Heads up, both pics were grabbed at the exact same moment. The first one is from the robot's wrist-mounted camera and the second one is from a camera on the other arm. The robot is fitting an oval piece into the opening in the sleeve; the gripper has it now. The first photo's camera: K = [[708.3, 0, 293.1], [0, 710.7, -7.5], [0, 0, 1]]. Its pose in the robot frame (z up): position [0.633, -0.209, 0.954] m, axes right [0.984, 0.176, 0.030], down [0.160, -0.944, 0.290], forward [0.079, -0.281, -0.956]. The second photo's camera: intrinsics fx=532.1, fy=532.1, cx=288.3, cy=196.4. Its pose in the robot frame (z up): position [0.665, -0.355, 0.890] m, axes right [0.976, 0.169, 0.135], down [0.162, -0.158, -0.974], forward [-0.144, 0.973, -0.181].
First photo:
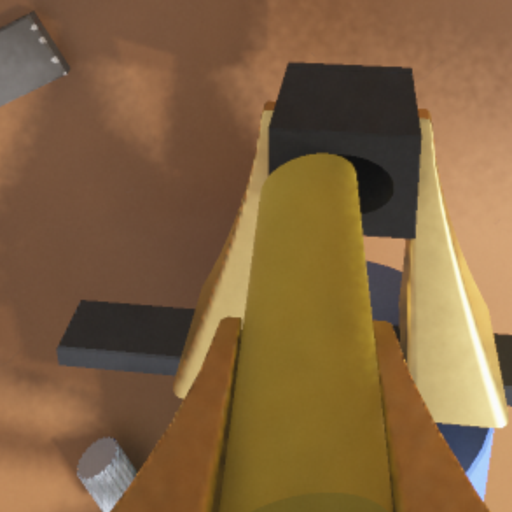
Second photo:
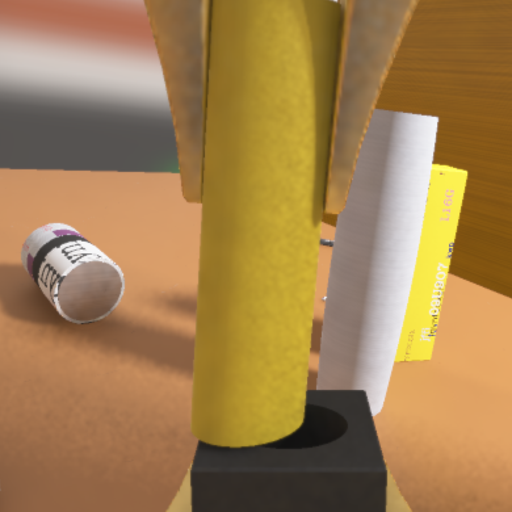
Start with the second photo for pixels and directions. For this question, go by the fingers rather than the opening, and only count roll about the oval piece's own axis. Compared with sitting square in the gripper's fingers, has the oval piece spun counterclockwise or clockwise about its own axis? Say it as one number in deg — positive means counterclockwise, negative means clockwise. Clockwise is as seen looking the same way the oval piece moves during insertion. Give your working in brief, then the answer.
Across its leading end, its midline runs from (192, 431) to (300, 410)
Square in the fingers, that would run from (191, 416) to (306, 424)
So it's rolled about 25° counterclockwise
Answer: 25
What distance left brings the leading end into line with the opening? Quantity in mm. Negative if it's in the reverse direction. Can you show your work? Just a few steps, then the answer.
Leading end at (248, 420), opening at (288, 424)
Gap along the axis ≈ 0.8 mm
Pushed straight in, it lands at (248, 425)
Its miss has a component of 39.9 px left
Scale that way ≈ 6.24 px/mm
Offset = 39.9 / 6.24 = 6.4 mm
Answer: -6.4
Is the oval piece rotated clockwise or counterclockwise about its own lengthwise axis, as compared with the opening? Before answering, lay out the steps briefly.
Across its leading end, its midline runs from (192, 431) to (300, 410)
Matched to the opening, that would run from (191, 416) to (306, 424)
So it's rolled about 25° counterclockwise
Answer: counterclockwise
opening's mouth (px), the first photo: (342, 185)
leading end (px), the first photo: (307, 186)
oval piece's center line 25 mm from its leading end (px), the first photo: (306, 276)
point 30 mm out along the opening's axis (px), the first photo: (334, 296)
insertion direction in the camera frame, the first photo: [0.10, -0.28, 0.96]
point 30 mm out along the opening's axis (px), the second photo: (288, 242)
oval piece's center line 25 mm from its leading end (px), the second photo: (259, 270)
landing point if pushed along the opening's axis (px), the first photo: (308, 184)
